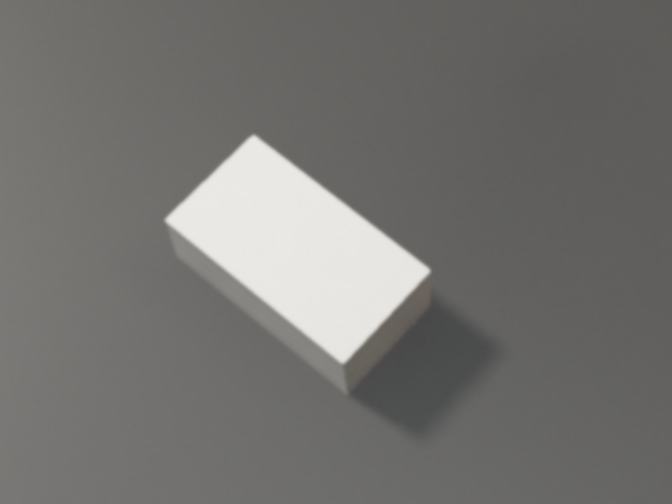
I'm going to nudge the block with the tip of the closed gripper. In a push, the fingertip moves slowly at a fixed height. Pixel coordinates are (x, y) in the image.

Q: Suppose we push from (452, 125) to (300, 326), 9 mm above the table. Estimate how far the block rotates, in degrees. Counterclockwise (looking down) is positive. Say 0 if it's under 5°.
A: -53
